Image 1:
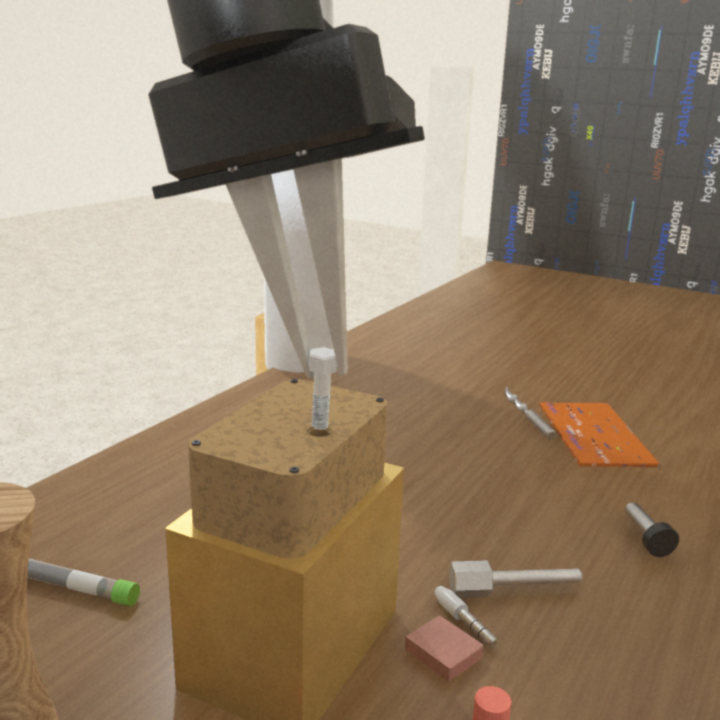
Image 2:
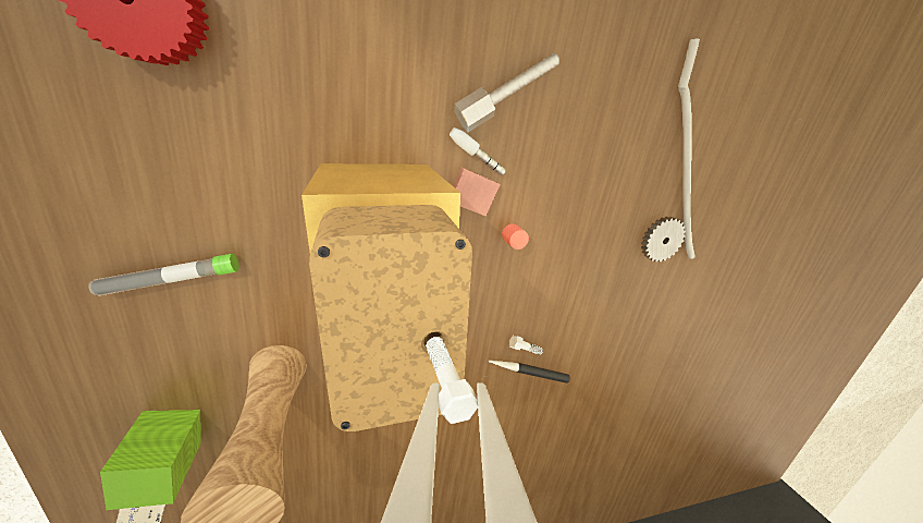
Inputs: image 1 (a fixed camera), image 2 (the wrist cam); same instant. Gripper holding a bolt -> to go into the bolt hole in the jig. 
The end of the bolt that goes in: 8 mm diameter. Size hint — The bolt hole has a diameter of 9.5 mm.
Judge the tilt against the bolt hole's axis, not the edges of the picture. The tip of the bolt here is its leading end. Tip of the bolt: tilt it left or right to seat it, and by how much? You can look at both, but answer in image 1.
Right by 2.0°

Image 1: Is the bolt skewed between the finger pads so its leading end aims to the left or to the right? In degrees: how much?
left, 17.9°
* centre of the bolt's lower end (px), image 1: (319, 425)
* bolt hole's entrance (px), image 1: (319, 431)
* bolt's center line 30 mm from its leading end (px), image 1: (323, 367)
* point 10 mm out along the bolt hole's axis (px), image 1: (320, 411)
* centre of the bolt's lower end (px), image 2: (434, 343)
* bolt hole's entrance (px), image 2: (434, 342)
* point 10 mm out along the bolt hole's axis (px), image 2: (439, 357)
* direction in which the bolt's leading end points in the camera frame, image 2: [-0.32, -0.41, 0.85]
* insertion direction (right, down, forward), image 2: [-0.27, -0.40, 0.88]
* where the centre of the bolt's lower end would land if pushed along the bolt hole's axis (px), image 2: (433, 340)
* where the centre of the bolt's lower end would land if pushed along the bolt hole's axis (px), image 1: (319, 429)

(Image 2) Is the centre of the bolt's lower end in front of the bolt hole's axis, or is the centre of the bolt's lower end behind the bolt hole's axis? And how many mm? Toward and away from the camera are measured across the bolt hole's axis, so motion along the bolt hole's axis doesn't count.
in front, 1.3 mm

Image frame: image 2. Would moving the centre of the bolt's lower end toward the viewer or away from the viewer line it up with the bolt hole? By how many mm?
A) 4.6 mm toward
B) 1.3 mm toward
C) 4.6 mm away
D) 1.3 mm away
D
